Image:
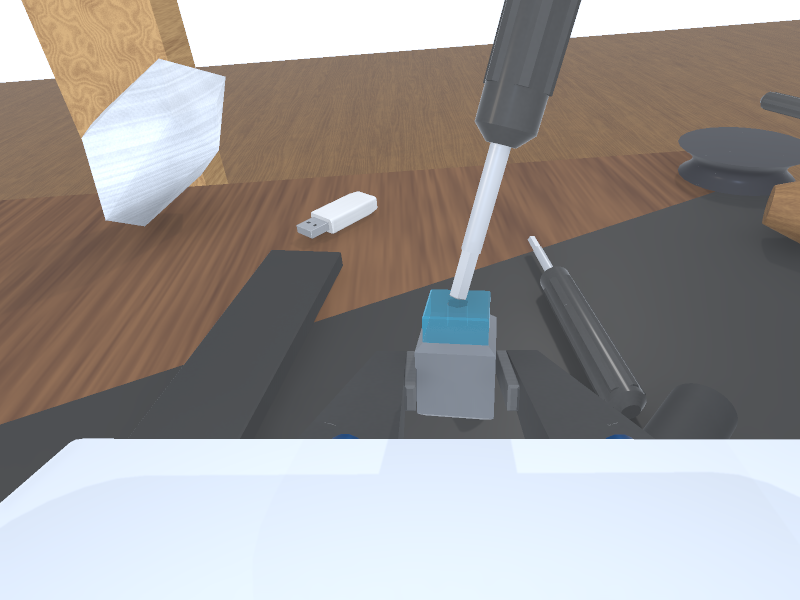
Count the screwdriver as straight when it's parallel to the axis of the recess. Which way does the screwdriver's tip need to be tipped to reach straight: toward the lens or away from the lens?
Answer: Away from the lens, by 9.2°.
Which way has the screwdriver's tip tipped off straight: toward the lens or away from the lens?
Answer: Toward the lens, by 9.2°.
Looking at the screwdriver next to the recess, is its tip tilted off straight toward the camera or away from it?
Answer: Its tip is tilted off toward the camera.
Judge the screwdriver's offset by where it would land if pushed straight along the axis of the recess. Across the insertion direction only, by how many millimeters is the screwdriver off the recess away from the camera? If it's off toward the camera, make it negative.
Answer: +1.4 mm
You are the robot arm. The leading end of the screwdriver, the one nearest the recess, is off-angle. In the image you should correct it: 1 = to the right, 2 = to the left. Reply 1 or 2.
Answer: 1
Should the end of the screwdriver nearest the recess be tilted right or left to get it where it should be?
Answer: right
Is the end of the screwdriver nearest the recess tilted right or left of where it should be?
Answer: left
